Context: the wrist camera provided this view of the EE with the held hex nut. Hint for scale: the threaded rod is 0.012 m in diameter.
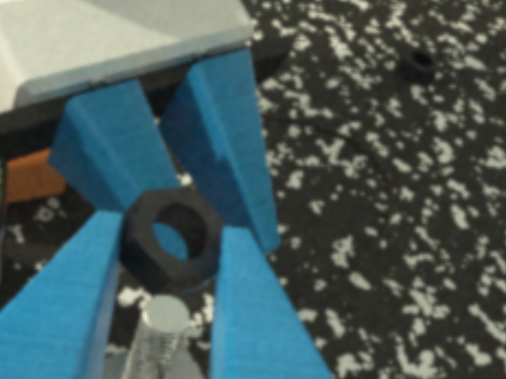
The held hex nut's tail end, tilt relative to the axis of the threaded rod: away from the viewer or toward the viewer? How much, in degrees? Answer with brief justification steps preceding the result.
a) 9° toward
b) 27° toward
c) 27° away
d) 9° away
Lower end at [161, 250]
10 mm back along its center line: [181, 231]
If it were straight, that would be at [170, 219]
The difference has a component of 5.5 px toward the viewer
At about 3.69 px/mm, that's 5.5 / 3.69 = 1.5 mm
Its tail end leans asin(1.5 / 10) = 9° that way, so its lower end points away from the viewer
So: a
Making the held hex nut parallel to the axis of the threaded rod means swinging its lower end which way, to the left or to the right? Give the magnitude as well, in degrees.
right, 17°
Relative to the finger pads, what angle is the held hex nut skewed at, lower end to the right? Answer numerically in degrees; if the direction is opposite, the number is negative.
-22
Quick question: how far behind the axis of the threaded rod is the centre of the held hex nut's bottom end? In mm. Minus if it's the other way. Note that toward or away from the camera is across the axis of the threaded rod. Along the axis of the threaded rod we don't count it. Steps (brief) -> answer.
Lower end at [161, 250], threaded rod at [167, 314]
Gap along the axis ≈ 26.0 mm
Pushed straight on, it lands at [140, 316]
Its miss has a component of 10.6 px toward the viewer
Scale that way ≈ 3.42 px/mm
Offset = 10.6 / 3.42 = 3.1 mm
So: -3.1
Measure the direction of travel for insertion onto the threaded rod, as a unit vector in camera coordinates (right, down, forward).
[-0.24, 0.62, 0.75]
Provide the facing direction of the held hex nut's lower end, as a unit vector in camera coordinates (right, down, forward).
[-0.47, 0.38, 0.80]
